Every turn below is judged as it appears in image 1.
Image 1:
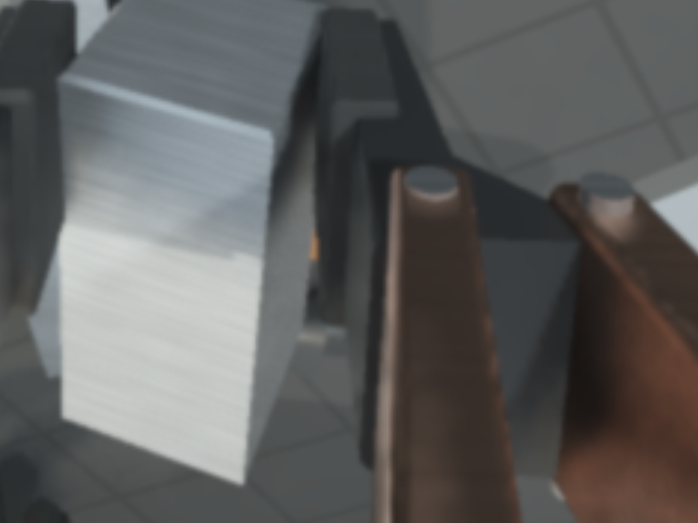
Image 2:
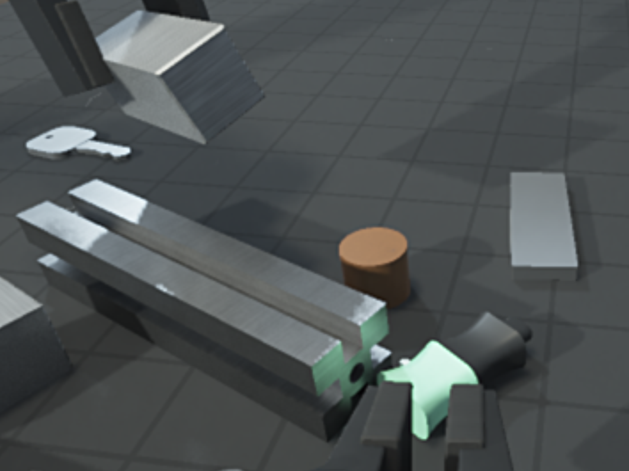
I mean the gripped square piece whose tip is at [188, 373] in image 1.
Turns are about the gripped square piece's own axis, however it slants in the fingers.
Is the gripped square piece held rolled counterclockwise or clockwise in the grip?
clockwise

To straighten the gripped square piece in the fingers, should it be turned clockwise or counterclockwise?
counterclockwise
